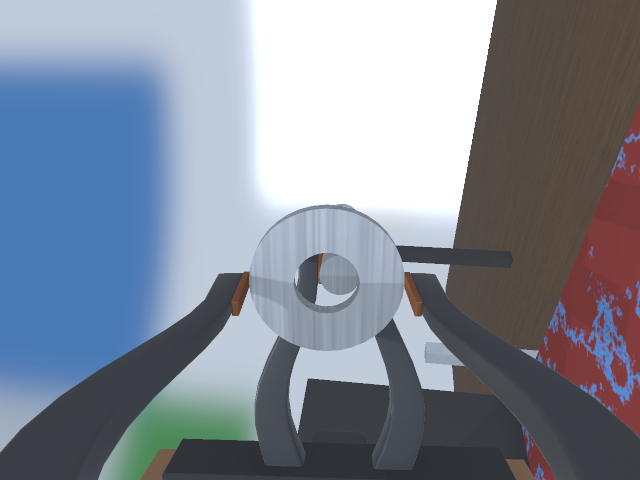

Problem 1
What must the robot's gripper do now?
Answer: Swing the held component's back end 3° left and 8° closer to the camera, pivoting on its leading end. Shift the held component 4 mm right. Then slide it straight on.
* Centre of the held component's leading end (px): (326, 277)
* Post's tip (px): (339, 275)
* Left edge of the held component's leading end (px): (251, 272)
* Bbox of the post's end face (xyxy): [319, 255, 360, 294]
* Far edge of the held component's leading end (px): (321, 342)
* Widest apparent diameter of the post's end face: 41 px
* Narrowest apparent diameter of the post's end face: 39 px
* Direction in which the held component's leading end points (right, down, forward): [0.01, -0.34, 0.94]
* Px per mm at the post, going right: 3.3
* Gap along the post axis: 3 mm
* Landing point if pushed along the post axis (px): (327, 274)
